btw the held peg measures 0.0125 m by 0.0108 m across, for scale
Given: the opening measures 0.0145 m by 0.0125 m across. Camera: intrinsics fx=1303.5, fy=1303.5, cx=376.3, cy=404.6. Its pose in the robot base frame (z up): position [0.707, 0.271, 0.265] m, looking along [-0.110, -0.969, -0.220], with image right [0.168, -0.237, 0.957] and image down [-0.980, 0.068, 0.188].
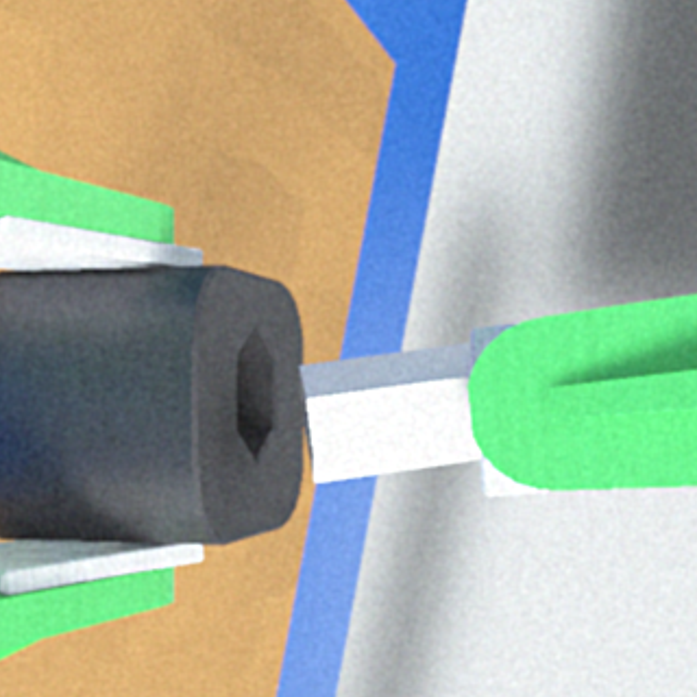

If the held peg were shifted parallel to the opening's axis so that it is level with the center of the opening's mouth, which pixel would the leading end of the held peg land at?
(258, 423)
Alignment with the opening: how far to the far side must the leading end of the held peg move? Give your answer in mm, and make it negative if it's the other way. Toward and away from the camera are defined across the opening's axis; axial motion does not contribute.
0
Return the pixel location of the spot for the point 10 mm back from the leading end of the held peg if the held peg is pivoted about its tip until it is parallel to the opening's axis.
(399, 424)
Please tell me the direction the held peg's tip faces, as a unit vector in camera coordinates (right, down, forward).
[-0.98, 0.14, -0.12]
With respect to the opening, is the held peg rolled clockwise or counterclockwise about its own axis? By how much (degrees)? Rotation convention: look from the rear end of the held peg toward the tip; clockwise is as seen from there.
6.7 degrees counterclockwise
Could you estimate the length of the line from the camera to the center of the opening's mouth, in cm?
13.9 cm
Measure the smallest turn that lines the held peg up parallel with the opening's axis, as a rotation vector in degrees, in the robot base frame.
[-20, -7, 4]
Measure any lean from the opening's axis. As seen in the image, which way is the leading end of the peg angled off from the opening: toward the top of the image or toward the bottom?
bottom
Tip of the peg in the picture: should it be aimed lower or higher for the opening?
higher
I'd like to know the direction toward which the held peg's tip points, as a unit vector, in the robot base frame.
[-0.29, 0.35, -0.89]
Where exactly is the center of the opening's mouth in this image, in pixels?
(257, 393)
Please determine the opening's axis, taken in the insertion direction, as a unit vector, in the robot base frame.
[-0.19, 0.00, -0.98]
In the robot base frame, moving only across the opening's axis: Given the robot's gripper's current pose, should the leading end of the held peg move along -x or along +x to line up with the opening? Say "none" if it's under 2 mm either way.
+x
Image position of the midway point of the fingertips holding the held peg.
(490, 413)
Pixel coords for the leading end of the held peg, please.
(307, 424)
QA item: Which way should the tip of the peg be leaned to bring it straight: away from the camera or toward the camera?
The tip should be leaned 20.4° away from the camera.
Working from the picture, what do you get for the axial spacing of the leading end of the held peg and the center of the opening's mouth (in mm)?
5
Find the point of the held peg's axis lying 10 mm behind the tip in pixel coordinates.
(400, 411)
